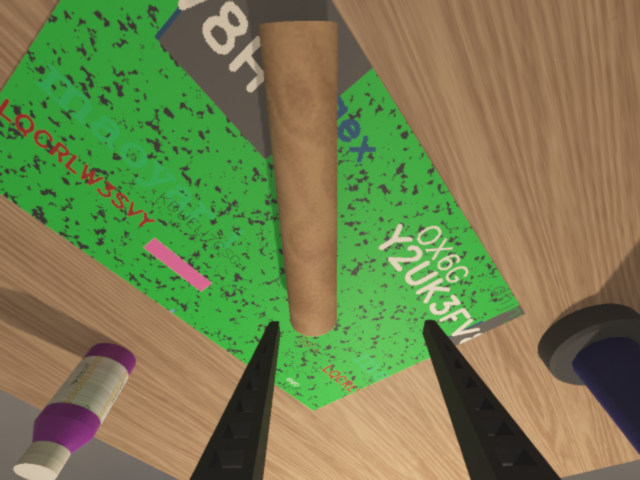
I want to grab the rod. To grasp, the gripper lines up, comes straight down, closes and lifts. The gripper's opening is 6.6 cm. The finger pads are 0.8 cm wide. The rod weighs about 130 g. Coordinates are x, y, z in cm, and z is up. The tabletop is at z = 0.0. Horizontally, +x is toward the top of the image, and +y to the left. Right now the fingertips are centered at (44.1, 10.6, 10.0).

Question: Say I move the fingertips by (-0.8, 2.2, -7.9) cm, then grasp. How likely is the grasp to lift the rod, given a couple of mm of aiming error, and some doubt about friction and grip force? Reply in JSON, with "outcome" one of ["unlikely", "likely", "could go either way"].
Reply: {"outcome": "likely"}

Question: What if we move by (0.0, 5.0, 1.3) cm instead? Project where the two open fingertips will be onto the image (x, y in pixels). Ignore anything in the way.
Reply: (158, 351) and (314, 350)

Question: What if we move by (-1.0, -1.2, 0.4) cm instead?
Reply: (305, 349) and (447, 348)

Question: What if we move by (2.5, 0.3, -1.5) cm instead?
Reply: (274, 263) and (417, 262)

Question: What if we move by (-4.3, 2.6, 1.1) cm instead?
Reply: (232, 404) and (363, 403)

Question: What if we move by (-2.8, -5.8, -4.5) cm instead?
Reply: (381, 304) and (486, 303)

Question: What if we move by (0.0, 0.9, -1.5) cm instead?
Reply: (264, 305) and (396, 303)

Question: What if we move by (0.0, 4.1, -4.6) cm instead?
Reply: (219, 267) and (331, 266)
